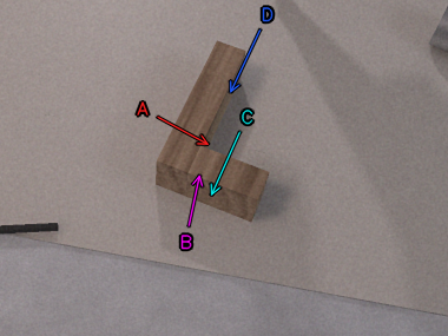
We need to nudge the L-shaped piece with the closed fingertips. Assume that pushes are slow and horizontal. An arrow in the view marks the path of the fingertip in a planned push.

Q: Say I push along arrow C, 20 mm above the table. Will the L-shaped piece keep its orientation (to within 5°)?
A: No.
